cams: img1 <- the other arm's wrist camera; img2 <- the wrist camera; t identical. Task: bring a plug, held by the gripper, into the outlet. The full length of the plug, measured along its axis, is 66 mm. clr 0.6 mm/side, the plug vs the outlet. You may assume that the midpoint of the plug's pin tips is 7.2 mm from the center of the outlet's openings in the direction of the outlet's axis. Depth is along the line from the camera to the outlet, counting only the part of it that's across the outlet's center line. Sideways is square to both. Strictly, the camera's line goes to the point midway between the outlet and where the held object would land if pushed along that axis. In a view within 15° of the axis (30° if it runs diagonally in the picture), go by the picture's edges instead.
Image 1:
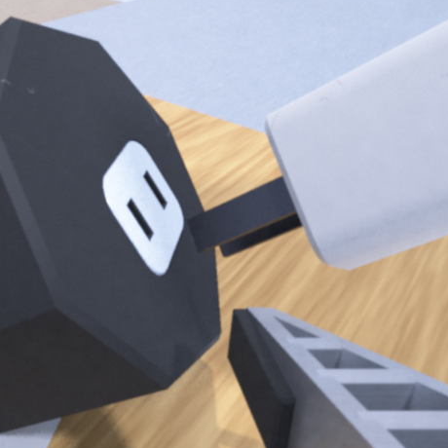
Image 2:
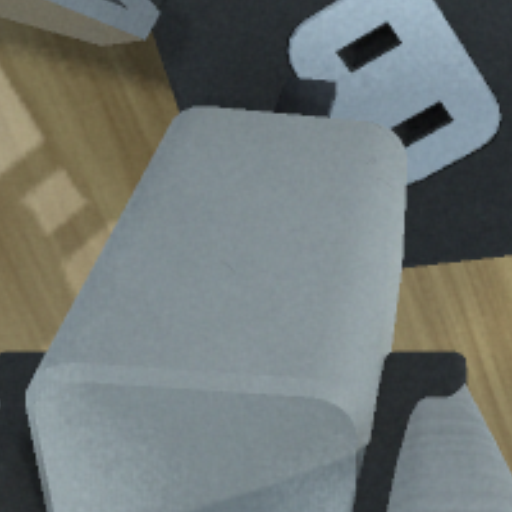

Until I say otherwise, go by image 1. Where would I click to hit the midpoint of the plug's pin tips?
(205, 240)
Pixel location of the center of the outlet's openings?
(148, 204)
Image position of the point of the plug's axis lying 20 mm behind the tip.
(310, 194)
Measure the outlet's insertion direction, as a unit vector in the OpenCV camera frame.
[-0.77, 0.34, 0.54]
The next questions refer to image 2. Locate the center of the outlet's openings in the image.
(396, 87)
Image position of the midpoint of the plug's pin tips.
(312, 128)
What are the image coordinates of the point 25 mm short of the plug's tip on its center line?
(282, 227)
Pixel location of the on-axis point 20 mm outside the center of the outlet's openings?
(379, 152)
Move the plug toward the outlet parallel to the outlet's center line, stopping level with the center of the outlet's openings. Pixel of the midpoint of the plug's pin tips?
(321, 106)
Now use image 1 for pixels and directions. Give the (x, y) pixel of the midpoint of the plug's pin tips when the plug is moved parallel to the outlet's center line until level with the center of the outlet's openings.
(172, 254)
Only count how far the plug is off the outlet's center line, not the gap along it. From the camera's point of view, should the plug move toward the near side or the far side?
Toward the near side.
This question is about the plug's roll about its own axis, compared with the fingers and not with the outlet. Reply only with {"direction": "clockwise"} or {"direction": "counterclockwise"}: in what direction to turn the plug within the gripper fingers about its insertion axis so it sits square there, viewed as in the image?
{"direction": "counterclockwise"}
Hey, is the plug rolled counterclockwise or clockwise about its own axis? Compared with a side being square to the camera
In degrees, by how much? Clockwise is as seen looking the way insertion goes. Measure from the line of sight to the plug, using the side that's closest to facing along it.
14° clockwise
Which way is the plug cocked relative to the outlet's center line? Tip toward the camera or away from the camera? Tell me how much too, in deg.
1° toward
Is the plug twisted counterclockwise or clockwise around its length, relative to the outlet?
Clockwise
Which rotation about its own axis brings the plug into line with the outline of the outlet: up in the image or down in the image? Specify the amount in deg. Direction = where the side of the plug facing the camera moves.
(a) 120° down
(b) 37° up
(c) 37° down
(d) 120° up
c
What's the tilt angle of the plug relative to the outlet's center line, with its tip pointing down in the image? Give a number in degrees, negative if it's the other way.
1
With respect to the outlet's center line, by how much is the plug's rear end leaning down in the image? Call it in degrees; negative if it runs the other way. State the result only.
-1
